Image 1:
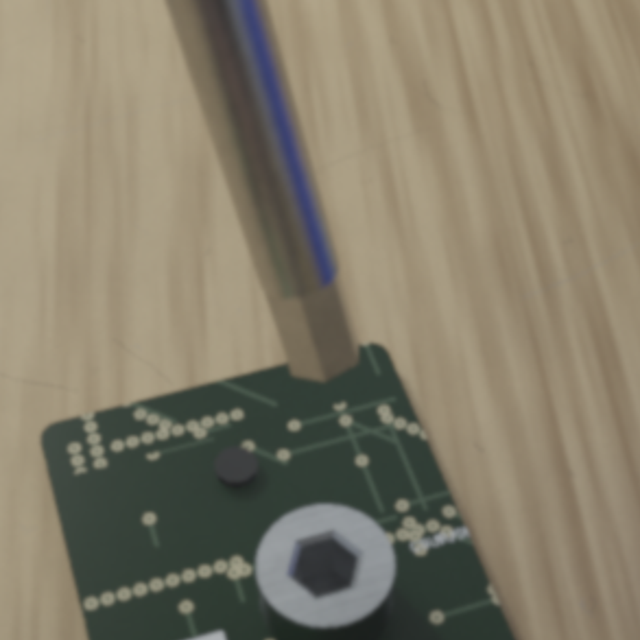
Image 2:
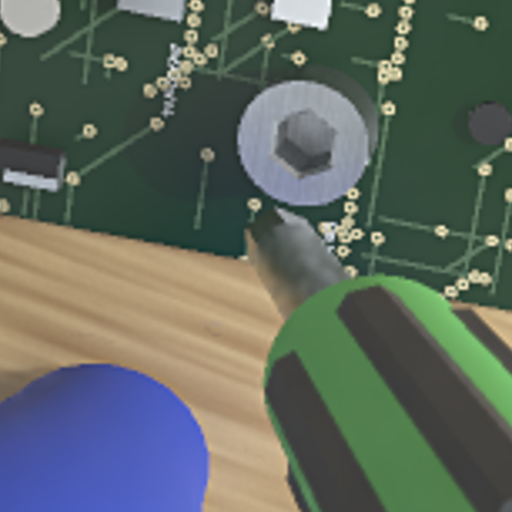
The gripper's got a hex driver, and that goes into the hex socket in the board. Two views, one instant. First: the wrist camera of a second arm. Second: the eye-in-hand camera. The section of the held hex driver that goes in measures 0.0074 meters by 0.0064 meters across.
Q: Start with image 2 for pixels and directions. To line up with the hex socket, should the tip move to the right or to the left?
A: Left
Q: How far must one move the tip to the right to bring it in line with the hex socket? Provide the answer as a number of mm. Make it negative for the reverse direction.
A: -3
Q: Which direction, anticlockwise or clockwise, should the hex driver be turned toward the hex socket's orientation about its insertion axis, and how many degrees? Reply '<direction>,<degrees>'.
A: clockwise,14
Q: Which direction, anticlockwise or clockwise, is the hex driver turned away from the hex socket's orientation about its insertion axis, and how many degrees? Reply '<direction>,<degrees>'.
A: anticlockwise,14
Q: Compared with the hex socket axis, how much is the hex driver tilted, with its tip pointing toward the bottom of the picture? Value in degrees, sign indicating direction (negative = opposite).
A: 4
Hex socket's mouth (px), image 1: (325, 563)
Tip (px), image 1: (326, 360)
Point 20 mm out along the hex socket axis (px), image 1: (323, 471)
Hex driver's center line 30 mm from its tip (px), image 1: (233, 57)
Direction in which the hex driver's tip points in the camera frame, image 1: [0.22, 0.68, 0.70]
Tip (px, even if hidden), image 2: (276, 238)
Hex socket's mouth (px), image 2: (303, 144)
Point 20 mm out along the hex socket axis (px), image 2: (273, 186)
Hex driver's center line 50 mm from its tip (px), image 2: (359, 359)
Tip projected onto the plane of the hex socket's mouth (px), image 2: (326, 160)
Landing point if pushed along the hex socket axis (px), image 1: (329, 538)
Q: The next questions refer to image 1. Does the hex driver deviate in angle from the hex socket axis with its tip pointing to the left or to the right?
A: Right
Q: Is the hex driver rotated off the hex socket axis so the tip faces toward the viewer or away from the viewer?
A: Toward
